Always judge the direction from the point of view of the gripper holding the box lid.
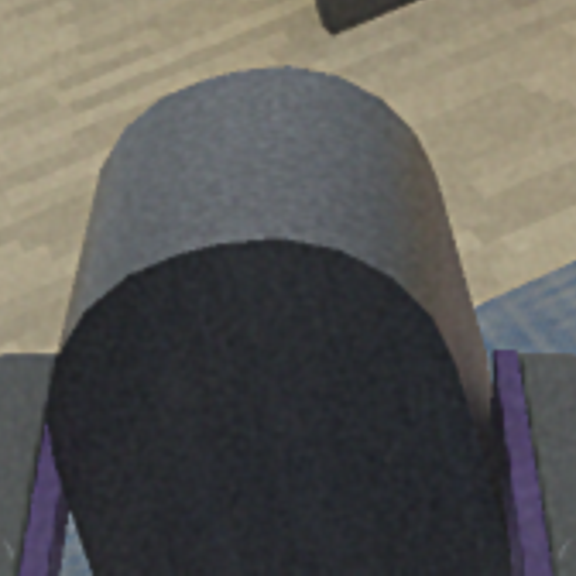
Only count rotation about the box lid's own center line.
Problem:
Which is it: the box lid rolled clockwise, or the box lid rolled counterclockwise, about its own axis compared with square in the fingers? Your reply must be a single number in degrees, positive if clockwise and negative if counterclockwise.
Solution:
-15
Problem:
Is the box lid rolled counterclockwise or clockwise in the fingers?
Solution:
Counterclockwise
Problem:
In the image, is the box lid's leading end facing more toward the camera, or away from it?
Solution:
Away
